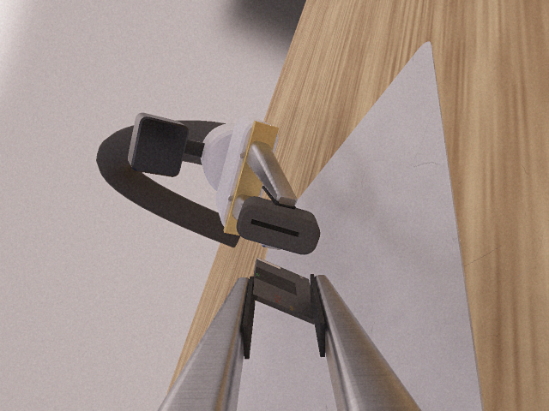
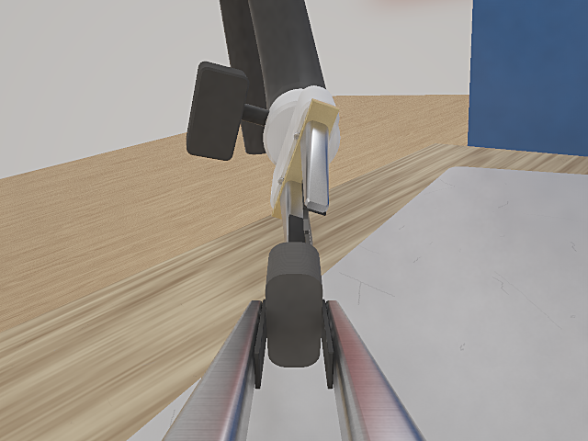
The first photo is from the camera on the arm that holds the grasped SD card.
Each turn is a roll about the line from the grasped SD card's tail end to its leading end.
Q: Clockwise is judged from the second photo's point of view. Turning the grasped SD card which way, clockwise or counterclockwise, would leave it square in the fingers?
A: clockwise
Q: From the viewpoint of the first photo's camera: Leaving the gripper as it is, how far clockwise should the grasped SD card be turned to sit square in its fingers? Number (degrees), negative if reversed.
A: -27
